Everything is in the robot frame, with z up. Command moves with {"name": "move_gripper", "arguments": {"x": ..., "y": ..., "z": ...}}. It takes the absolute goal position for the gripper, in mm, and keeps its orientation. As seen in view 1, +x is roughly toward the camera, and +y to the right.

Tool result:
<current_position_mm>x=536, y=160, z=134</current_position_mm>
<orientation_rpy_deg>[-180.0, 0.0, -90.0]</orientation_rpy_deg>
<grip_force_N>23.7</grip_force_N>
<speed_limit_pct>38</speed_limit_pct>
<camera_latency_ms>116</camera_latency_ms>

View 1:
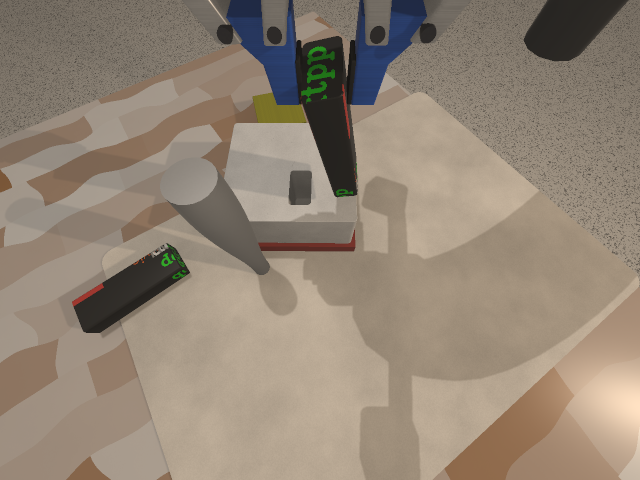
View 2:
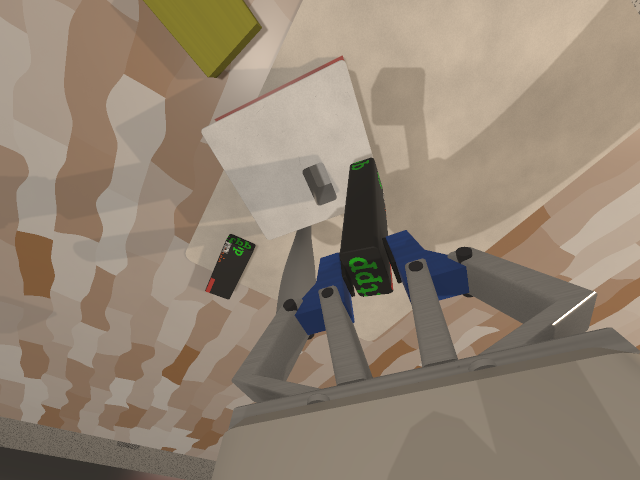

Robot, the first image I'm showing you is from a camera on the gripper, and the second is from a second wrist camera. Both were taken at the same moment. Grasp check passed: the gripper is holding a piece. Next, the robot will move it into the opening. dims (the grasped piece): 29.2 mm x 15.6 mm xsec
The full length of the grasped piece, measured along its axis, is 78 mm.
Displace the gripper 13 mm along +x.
{"name": "move_gripper", "arguments": {"x": 549, "y": 160, "z": 134}}
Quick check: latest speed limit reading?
38%
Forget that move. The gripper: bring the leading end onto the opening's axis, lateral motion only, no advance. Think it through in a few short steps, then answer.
Now at x=536, y=160, z=134
Move by x=-3, y=-32, z=0
x: 536 - 3 = 533
y: 160 - 32 = 128
z: 134 + 0 = 134
Answer: {"name": "move_gripper", "arguments": {"x": 533, "y": 128, "z": 134}}
